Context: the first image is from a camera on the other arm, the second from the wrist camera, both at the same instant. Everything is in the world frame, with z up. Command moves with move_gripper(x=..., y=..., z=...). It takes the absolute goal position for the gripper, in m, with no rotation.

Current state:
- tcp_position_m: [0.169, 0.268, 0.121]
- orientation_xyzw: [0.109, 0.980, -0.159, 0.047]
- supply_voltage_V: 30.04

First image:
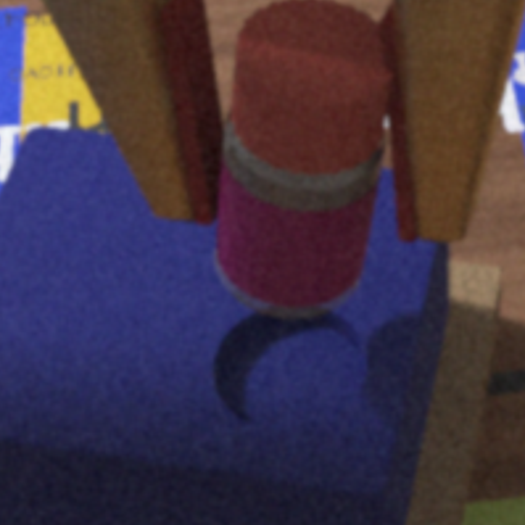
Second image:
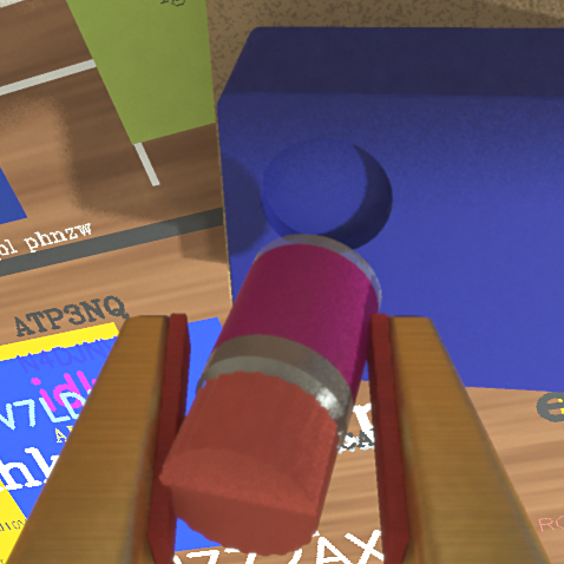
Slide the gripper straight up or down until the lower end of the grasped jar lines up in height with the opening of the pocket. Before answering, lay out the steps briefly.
Now at [0.169, 0.268, 0.121]
Move by [0.000, 0.000, -0.017]
x: 0.169 + 0.000 = 0.169
y: 0.268 + 0.000 = 0.268
z: 0.121 - 0.017 = 0.104
Answer: move_gripper(x=0.169, y=0.268, z=0.104)
